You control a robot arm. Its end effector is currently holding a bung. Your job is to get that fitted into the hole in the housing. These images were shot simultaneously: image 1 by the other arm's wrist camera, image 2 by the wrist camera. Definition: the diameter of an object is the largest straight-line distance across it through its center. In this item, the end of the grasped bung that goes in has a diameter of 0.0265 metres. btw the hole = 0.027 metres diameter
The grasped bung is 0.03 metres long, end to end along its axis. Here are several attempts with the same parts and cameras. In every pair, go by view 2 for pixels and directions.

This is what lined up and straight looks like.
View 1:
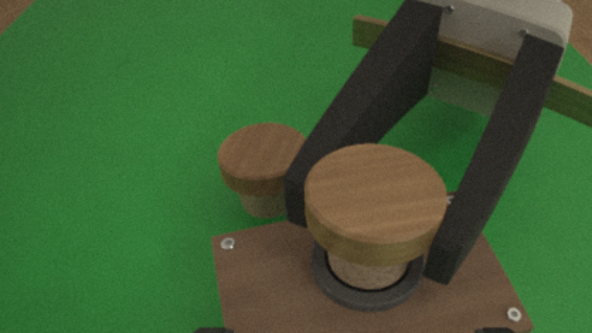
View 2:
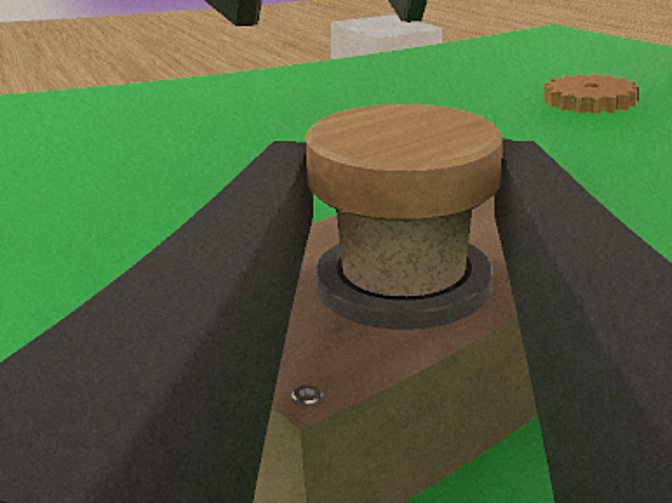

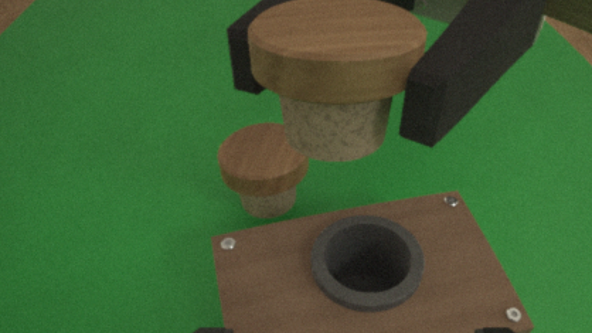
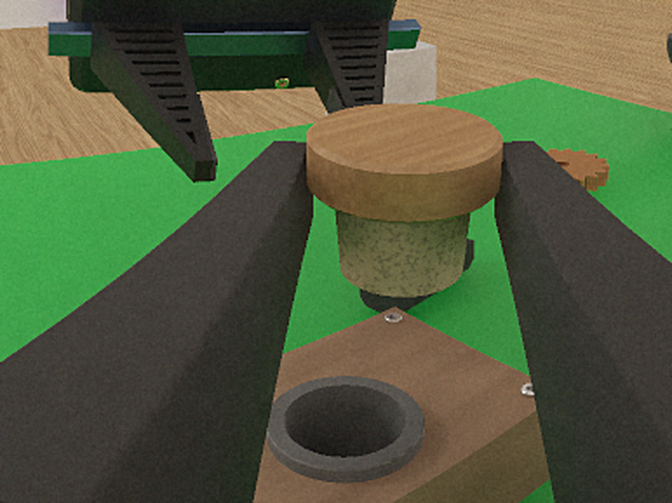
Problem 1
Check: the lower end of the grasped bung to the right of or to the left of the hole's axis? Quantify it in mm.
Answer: 12.5 mm right

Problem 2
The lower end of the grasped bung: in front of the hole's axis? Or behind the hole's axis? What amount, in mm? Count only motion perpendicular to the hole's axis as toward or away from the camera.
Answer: 1.2 mm in front
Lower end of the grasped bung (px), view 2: (401, 265)
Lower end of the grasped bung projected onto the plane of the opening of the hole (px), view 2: (401, 421)
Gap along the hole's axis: 42.1 mm

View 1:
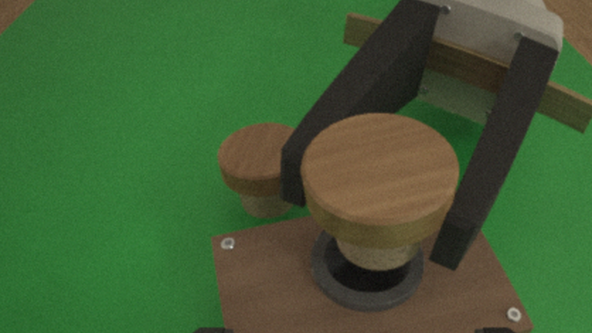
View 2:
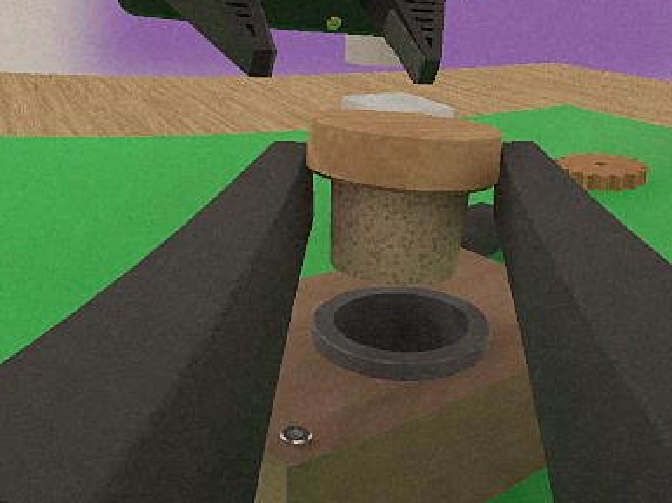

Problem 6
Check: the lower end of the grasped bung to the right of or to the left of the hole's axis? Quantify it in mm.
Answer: 2.4 mm left

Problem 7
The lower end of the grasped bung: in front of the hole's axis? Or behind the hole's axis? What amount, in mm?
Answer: 0.1 mm behind
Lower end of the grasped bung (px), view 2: (392, 266)
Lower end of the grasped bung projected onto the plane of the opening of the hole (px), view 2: (389, 319)
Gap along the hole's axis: 12.1 mm

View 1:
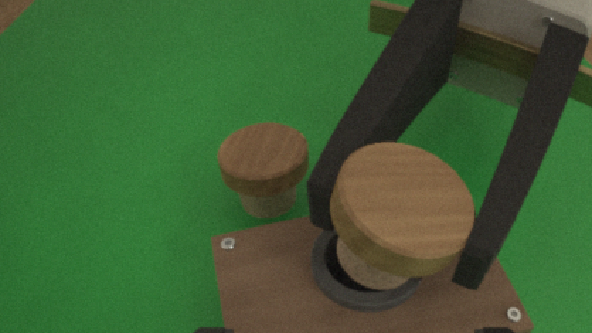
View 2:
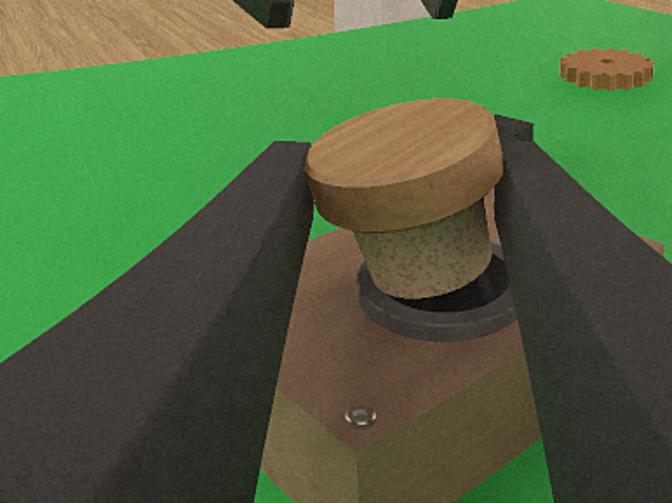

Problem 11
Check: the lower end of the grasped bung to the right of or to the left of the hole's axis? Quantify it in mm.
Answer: 2.5 mm left
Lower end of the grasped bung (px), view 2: (431, 263)
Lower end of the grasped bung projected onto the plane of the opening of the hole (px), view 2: (431, 275)
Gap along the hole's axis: 3.0 mm

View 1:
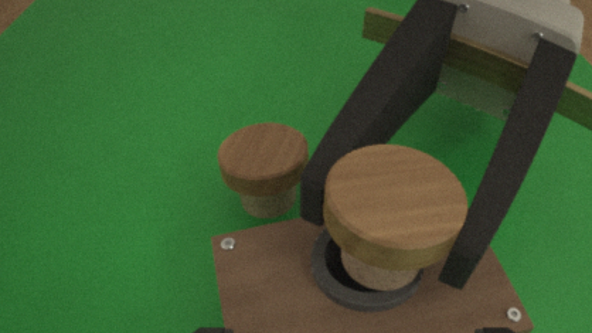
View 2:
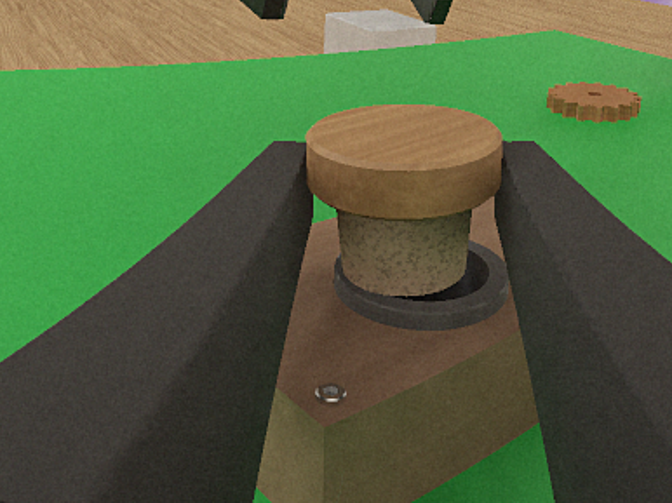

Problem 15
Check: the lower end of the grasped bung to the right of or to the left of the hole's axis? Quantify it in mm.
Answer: 3.7 mm left

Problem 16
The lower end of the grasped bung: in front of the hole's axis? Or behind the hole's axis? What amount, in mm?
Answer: 1.4 mm in front
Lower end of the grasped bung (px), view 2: (404, 266)
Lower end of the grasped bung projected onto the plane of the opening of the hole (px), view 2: (403, 269)
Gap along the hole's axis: 0.9 mm
